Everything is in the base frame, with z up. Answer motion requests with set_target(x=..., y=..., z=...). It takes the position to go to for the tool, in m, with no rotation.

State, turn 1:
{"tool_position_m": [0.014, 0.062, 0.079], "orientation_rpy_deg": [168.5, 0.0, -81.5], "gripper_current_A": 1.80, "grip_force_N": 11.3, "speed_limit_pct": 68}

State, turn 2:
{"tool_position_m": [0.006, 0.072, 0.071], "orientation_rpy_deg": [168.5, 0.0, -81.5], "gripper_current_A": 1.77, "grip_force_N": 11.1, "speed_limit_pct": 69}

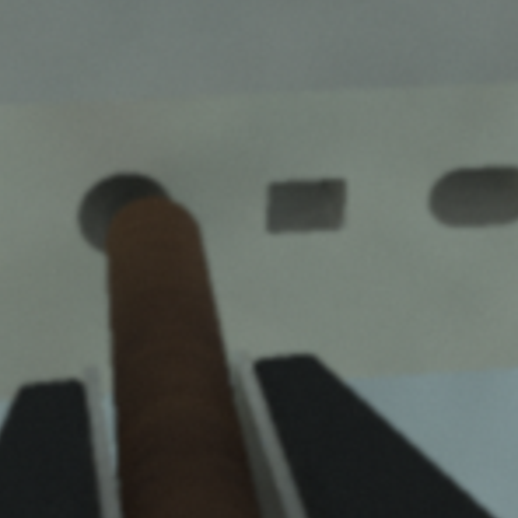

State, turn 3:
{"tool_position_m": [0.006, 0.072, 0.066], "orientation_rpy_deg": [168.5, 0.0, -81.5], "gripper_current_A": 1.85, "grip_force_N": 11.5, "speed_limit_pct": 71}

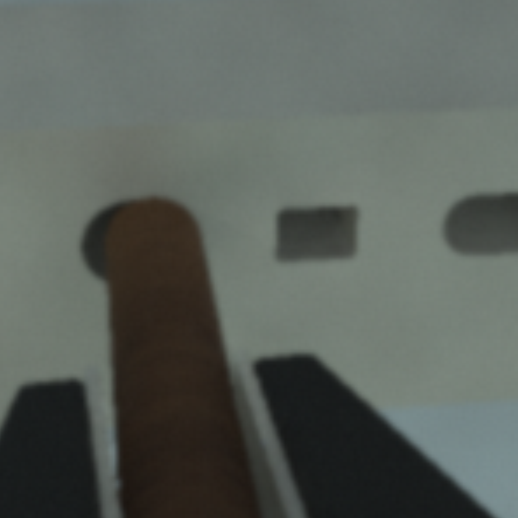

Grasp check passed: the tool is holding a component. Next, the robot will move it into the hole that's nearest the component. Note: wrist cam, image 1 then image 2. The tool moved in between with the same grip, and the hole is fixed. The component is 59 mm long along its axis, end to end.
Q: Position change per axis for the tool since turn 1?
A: [-0.008, 0.010, -0.013]
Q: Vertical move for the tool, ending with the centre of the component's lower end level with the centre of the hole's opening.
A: set_target(x=0.006, y=0.072, z=0.065)
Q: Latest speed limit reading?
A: 71%
